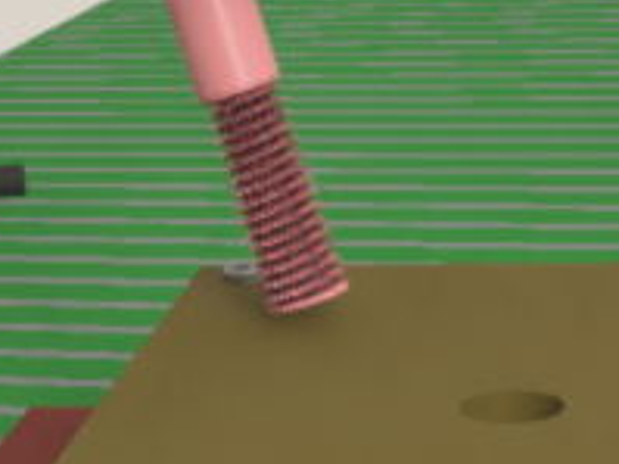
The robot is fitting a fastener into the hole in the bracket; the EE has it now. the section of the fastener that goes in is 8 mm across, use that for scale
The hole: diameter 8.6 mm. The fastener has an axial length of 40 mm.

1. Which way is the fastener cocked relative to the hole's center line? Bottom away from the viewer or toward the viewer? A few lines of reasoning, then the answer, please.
If it were straight, the fastener would be seen about 74° from end-on
It's seen about 83° from end-on
Its upper end leans 83 - 74 = 9° away from the viewer, so its bottom points toward the viewer
=> Toward
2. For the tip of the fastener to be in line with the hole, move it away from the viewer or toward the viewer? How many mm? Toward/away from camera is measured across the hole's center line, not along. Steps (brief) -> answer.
Bottom at x=309, y=301, hole at x=512, y=406
Gap along the axis ≈ 2.1 mm
Pushed straight in, it lands at x=310, y=323
Its miss has a component of 90.9 px away from the viewer
Scale that way ≈ 3.38 px/mm
Offset = 90.9 / 3.38 = 26.9 mm
=> Toward, 26.9 mm
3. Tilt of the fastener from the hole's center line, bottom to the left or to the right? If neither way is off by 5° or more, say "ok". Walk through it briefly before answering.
Bottom at x=309, y=301
20 mm back along its center line: x=240, y=93
If it were straight, that would be at x=299, y=85
The difference has a component of 60.9 px to the left
At about 11.07 px/mm, that's 60.9 / 11.07 = 5.5 mm
Its upper end leans asin(5.5 / 20) = 16° that way, so its bottom points to the right
=> Right
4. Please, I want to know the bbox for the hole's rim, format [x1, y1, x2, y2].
[459, 390, 565, 423]
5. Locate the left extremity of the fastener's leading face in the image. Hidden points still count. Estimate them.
x=270, y=313
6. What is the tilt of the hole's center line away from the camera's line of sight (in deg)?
72°
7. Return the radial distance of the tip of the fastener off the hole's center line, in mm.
31.9 mm
